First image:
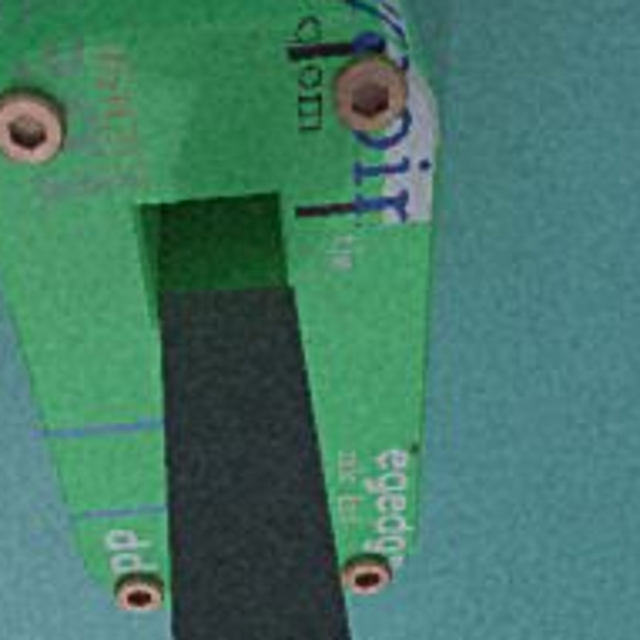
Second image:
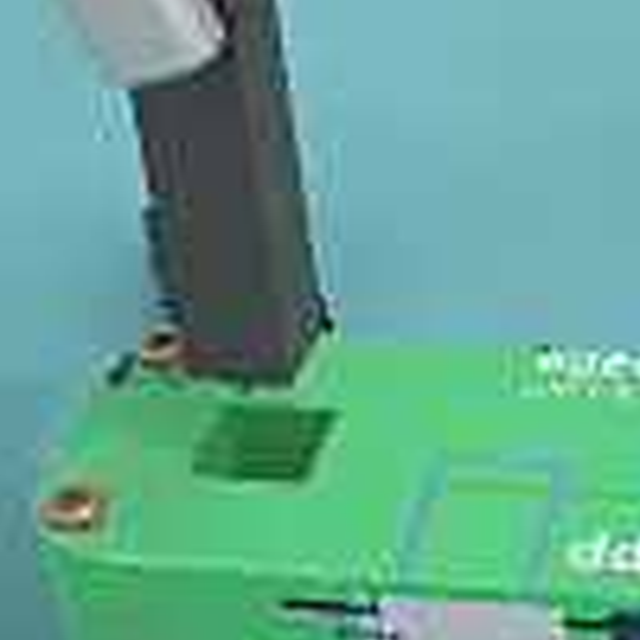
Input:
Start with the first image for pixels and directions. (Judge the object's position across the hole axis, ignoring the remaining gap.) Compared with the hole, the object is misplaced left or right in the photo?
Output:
Right
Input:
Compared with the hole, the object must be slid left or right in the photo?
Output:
Left
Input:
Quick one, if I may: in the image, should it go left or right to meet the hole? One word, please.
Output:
left
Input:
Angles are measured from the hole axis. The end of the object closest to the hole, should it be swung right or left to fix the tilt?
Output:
It should be swung right.
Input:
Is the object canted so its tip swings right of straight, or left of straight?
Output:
Left
